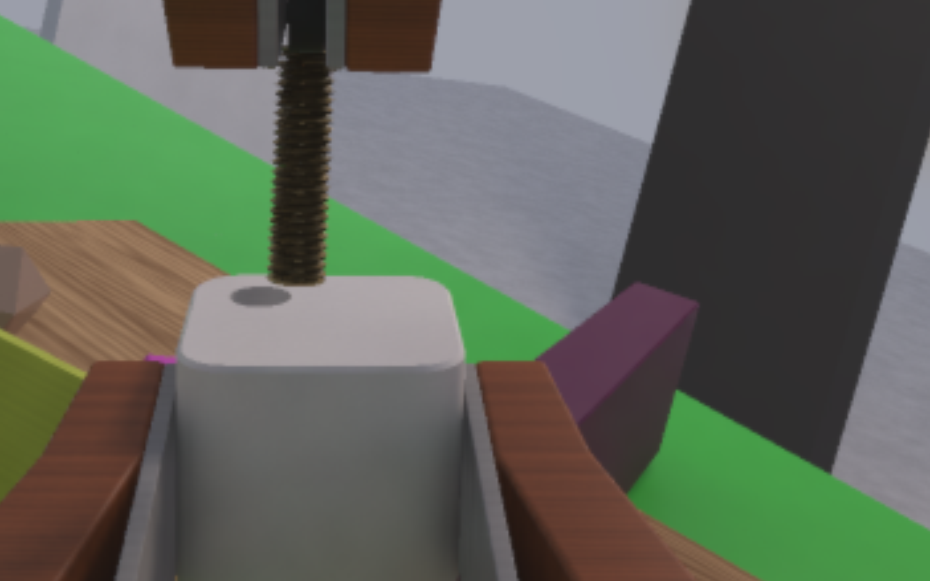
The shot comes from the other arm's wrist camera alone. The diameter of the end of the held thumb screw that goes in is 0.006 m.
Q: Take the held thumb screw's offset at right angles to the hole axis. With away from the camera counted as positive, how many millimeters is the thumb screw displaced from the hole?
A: -19.9 mm
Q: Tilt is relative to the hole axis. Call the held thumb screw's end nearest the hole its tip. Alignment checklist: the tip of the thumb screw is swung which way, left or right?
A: left
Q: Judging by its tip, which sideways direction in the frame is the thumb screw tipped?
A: Left
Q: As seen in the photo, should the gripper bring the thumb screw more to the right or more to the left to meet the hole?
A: It should bring it more to the left.
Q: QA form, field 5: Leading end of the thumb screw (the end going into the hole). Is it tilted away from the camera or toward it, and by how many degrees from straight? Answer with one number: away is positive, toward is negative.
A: -5.8°
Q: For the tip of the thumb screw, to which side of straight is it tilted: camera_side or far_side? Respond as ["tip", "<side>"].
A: ["tip", "camera_side"]
